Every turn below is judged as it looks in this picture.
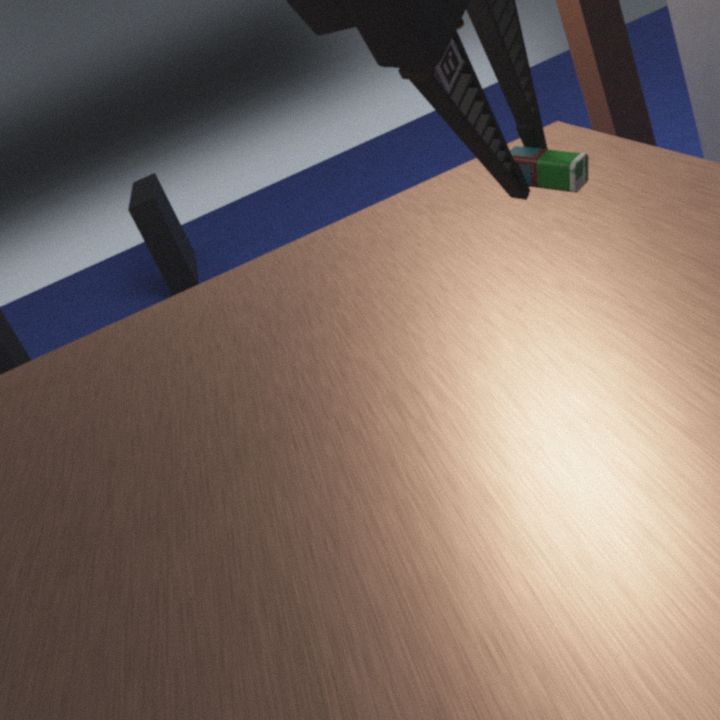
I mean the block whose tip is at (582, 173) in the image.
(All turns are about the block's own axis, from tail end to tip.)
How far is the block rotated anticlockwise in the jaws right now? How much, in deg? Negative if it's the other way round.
-30
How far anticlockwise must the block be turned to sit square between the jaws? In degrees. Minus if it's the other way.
30
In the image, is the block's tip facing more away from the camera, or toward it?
Toward
